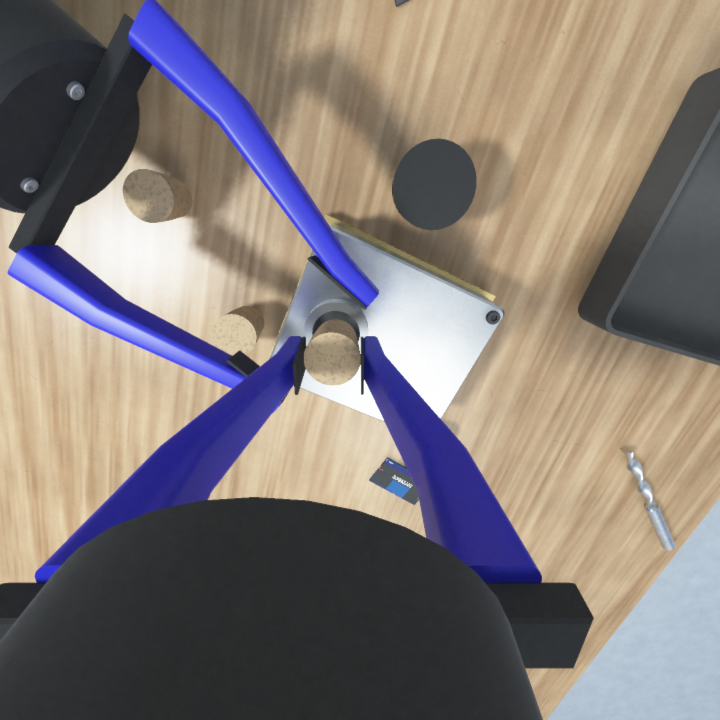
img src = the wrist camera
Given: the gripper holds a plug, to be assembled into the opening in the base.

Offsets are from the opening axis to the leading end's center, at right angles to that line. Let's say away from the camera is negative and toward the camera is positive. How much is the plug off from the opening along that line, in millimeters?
-1.7 mm

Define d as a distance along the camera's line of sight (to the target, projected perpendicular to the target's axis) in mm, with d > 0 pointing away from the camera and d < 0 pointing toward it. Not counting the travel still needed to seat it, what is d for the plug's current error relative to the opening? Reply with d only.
1.7

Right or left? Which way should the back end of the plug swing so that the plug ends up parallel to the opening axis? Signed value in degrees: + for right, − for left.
0

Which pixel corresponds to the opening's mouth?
(336, 334)

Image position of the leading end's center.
(335, 339)

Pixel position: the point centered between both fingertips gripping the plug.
(333, 350)

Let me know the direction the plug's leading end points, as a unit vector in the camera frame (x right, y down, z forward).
[0.00, -0.37, 0.93]

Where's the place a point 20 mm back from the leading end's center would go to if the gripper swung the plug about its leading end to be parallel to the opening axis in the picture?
(333, 355)

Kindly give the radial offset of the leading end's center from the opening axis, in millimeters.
1.7 mm
